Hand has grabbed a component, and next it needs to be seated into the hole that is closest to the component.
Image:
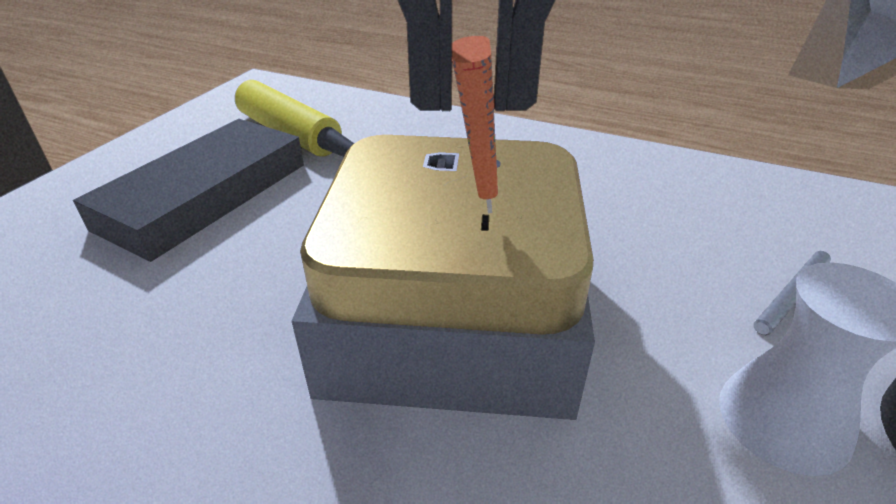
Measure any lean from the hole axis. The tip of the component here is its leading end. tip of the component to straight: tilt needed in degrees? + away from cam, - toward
-3°
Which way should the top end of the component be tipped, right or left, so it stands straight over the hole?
It should be tipped right.
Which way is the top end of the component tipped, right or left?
It's tipped left.
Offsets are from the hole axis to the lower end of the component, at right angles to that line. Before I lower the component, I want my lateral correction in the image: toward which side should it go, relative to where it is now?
The left.
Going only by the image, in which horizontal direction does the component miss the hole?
Rightward
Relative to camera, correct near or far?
Far
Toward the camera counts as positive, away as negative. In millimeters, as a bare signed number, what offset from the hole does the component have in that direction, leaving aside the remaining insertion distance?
1
